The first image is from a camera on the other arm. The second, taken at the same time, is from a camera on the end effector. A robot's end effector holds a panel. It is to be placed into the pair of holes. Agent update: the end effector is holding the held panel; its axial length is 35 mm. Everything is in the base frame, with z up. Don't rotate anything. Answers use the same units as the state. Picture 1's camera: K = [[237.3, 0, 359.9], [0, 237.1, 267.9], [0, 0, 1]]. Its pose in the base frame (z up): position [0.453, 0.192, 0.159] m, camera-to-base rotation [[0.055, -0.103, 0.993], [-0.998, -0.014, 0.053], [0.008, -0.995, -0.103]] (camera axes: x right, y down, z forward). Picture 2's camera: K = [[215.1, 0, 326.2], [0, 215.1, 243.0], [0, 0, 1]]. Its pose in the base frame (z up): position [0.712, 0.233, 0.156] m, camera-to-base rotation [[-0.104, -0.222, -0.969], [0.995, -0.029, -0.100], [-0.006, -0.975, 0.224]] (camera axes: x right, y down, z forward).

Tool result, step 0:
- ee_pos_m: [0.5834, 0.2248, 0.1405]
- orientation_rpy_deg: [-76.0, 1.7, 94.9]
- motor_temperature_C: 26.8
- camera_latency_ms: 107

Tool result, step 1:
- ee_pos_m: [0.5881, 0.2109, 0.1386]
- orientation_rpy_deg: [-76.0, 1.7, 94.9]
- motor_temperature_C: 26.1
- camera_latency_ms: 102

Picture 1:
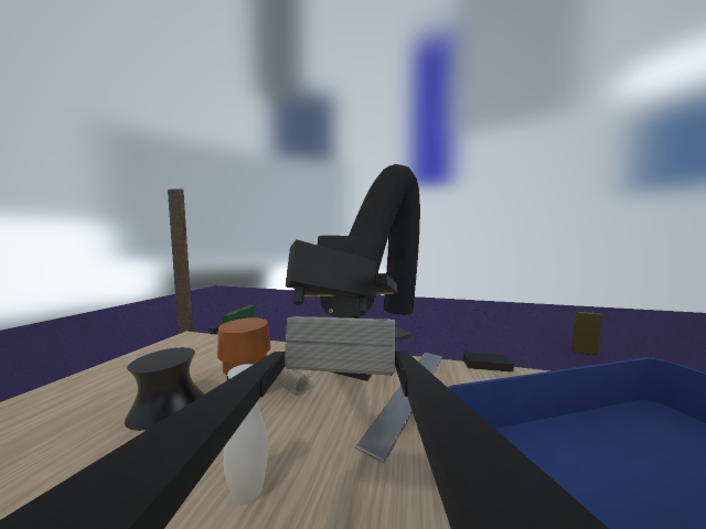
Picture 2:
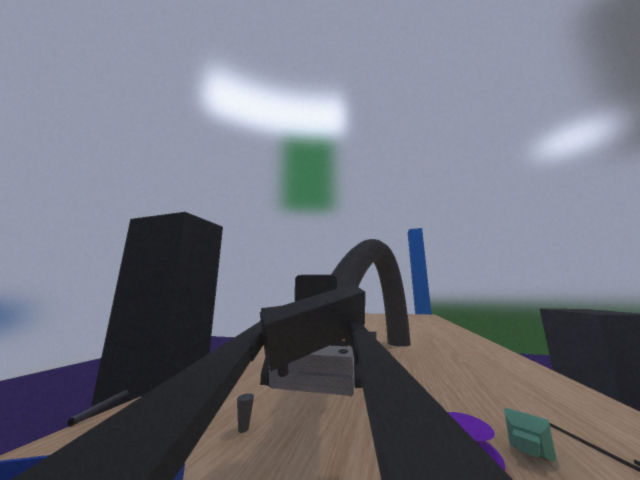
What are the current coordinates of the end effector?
[0.5881, 0.2109, 0.1386]
